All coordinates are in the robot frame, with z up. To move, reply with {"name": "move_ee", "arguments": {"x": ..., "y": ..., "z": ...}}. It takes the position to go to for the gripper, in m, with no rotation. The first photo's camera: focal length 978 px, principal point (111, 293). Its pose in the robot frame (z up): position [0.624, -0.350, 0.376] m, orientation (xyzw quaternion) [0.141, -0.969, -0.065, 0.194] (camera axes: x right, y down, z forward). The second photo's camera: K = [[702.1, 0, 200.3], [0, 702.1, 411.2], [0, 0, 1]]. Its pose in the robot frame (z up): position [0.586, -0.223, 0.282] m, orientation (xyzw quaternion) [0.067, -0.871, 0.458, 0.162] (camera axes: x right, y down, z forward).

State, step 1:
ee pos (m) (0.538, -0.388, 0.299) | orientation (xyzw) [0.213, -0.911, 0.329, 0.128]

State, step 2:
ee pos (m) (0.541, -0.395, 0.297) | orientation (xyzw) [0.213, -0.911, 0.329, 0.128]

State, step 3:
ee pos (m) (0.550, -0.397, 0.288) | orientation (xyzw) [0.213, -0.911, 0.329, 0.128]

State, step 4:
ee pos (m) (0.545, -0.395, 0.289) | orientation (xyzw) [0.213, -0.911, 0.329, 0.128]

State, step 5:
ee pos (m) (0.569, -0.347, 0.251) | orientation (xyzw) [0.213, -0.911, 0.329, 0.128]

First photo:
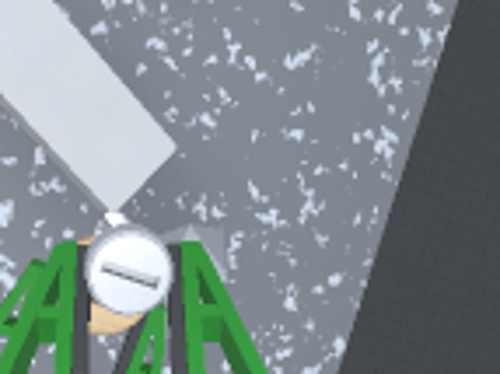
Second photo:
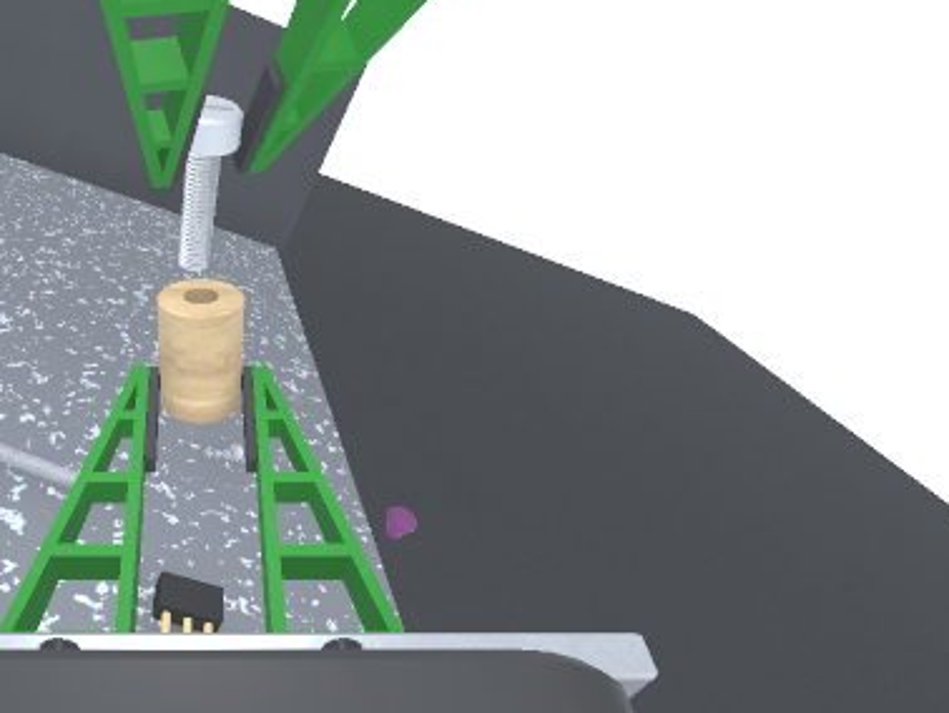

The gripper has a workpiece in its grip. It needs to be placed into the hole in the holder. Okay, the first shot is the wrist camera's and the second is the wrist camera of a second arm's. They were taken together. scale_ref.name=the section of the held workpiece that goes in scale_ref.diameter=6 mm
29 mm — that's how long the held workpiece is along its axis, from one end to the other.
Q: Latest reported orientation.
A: [0.213, -0.911, 0.329, 0.128]
